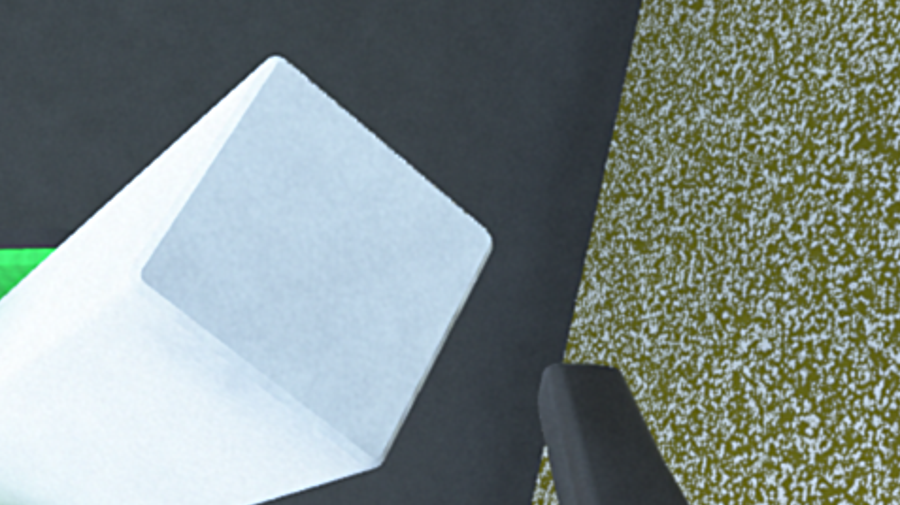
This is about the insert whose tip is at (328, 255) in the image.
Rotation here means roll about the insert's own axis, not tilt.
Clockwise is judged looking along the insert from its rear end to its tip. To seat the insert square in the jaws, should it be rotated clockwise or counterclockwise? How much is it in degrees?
clockwise, 29 degrees
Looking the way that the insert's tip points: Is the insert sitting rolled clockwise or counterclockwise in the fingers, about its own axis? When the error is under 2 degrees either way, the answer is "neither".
counterclockwise
